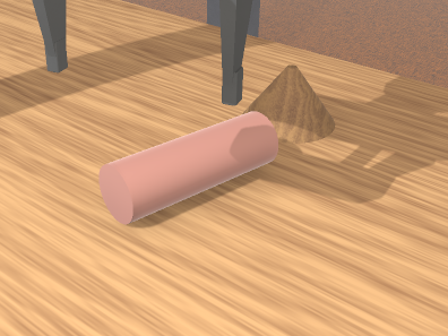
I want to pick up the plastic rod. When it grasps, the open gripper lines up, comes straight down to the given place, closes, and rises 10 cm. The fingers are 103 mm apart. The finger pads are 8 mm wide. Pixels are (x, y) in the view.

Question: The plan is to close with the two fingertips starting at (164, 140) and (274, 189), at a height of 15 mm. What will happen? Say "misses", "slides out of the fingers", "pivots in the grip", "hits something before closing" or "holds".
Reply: holds
